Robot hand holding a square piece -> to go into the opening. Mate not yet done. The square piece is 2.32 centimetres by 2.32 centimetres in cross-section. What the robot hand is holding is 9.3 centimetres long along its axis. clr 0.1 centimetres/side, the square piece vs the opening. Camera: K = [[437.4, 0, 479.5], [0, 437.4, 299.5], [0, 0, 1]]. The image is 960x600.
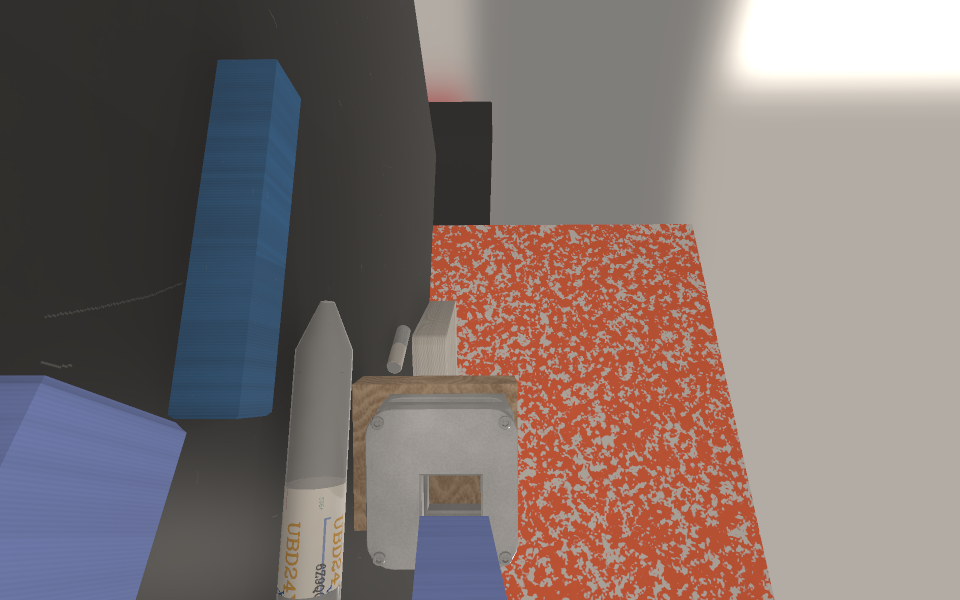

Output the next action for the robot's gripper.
Swing the square piece's rear end 5° left and 2° farther from the camera, pivoting on its tip. Turn it 3° counterclockwise, as seen from its rear end. Move the square piece 0.3 cm left and 0.5 cm farther from the camera. Then push it straight in.
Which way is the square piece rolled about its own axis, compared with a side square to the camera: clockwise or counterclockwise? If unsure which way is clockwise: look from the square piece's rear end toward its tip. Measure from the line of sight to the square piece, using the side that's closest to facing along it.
clockwise
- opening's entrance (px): (451, 505)
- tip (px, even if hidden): (452, 548)
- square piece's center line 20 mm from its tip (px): (454, 587)
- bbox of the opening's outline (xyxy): [421, 476, 480, 534]
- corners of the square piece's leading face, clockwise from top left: (423, 517), (484, 517), (481, 578), (420, 579)
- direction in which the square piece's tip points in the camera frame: [-0.09, -0.01, 1.00]
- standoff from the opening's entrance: 3.7 cm
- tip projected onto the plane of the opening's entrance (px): (458, 495)
